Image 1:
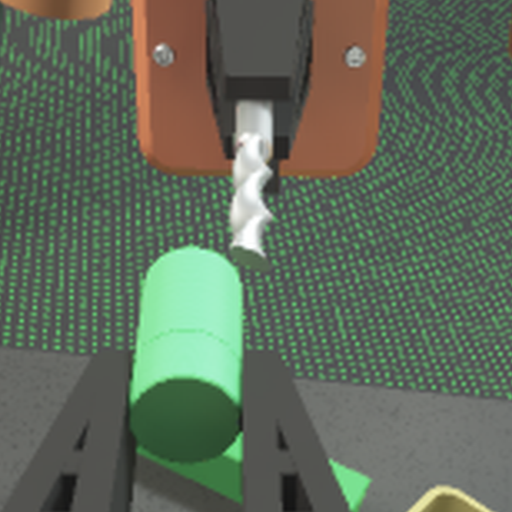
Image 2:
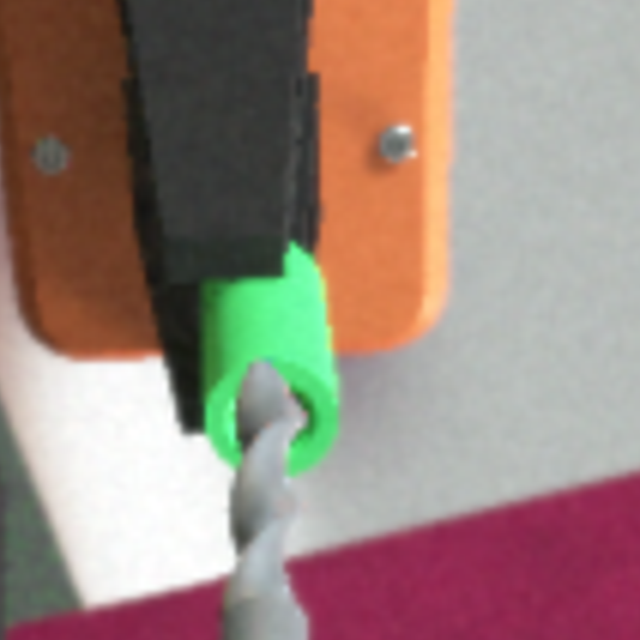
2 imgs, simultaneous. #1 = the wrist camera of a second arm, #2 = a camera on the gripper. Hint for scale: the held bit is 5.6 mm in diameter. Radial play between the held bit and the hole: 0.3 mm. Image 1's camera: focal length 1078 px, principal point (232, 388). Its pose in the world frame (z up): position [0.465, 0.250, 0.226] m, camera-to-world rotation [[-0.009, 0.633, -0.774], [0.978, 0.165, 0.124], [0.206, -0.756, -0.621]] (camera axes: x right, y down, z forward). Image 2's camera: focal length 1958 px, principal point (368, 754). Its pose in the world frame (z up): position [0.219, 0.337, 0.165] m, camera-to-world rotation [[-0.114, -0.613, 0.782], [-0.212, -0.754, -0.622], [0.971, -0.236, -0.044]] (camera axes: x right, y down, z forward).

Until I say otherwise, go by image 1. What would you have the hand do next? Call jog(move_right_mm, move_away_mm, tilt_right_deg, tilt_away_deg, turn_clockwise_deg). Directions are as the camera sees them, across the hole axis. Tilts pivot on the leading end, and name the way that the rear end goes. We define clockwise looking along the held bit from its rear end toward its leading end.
jog(-6.7, 0.2, -2, -3, 0)
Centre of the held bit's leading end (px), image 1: (250, 259)
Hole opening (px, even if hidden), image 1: (192, 290)
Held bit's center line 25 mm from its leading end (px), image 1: (252, 175)
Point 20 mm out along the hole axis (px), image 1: (197, 208)
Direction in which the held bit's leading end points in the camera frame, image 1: [-0.03, 0.56, -0.83]
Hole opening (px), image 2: (271, 421)
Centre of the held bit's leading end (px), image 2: (271, 388)
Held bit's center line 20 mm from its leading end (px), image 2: (267, 520)
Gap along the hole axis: 0.007 m
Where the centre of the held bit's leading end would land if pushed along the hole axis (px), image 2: (268, 346)
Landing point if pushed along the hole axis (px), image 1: (251, 290)
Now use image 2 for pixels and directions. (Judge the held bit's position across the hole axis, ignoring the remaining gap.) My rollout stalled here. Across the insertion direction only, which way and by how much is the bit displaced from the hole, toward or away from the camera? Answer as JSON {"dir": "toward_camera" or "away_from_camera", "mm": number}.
{"dir": "toward_camera", "mm": 7}
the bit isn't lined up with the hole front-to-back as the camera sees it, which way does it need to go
back, away from the camera
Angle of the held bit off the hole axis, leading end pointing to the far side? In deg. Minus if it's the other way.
2
